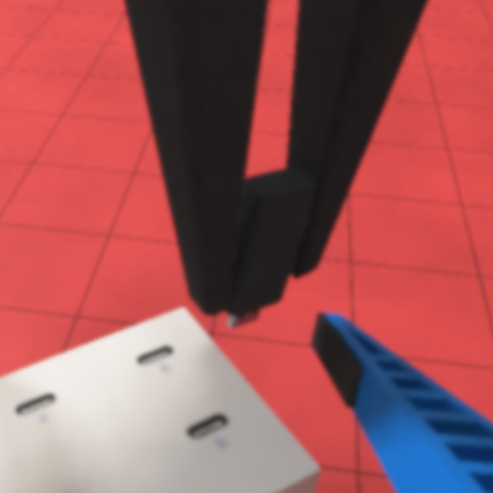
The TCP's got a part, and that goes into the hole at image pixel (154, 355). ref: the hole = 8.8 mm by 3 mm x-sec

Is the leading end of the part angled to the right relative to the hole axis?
No
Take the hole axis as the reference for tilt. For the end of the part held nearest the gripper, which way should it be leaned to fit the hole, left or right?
left
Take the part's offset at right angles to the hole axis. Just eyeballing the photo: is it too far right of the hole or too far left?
It's too far right.
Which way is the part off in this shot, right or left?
It's off to the right.
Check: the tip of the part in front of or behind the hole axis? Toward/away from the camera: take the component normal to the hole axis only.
Behind
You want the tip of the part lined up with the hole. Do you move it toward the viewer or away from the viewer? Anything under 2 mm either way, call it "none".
Toward
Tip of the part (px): x=242, y=321
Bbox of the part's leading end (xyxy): [226, 314, 258, 328]
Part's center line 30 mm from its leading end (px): x=271, y=215
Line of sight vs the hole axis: 43 degrees
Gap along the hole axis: 3.6 mm
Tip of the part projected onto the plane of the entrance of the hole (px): x=241, y=332
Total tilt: 6 degrees
